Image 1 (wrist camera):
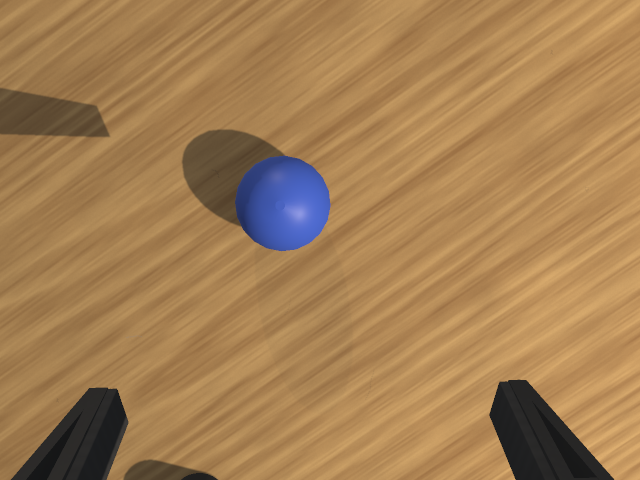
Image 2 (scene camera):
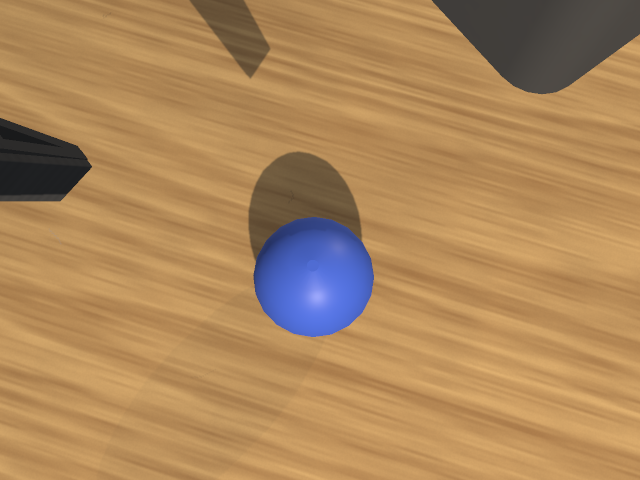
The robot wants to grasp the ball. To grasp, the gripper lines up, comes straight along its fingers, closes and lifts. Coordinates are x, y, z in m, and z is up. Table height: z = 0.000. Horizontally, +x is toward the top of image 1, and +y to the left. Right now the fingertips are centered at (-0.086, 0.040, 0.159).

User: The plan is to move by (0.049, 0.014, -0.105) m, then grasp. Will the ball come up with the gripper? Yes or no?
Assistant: No
